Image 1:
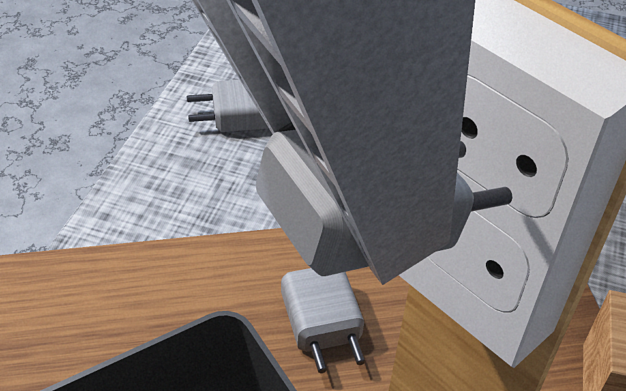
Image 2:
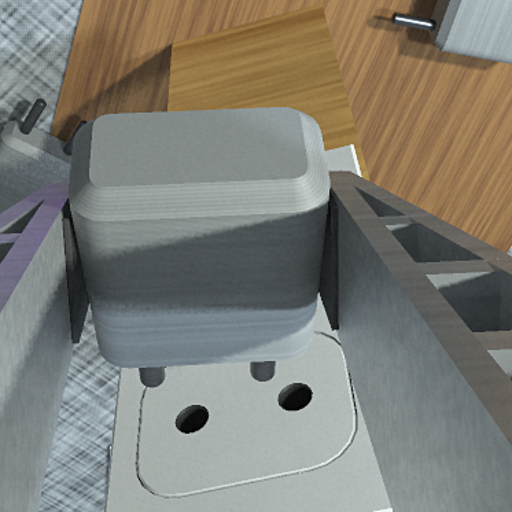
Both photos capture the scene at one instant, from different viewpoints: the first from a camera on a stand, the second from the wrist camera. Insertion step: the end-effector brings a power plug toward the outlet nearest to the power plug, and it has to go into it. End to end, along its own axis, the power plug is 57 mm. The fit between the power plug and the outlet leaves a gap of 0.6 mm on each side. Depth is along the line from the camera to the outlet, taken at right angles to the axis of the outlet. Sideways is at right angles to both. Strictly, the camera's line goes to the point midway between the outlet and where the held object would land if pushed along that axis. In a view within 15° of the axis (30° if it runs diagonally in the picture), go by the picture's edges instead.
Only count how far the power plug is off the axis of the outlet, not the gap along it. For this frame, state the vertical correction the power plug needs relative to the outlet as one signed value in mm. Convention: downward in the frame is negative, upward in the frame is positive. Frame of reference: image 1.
+3.3 mm

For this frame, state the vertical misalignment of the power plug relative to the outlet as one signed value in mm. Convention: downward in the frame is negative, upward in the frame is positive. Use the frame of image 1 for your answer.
-3.3 mm

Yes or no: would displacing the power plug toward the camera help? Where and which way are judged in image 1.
No

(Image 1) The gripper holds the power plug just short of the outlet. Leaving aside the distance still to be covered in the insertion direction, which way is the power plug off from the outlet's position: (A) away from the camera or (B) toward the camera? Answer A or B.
B

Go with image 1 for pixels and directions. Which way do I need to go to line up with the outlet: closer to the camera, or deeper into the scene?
Deeper into the scene.

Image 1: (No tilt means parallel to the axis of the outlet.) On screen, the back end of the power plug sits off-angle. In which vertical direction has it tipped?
Up

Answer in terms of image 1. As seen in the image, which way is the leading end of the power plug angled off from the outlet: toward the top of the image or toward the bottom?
bottom
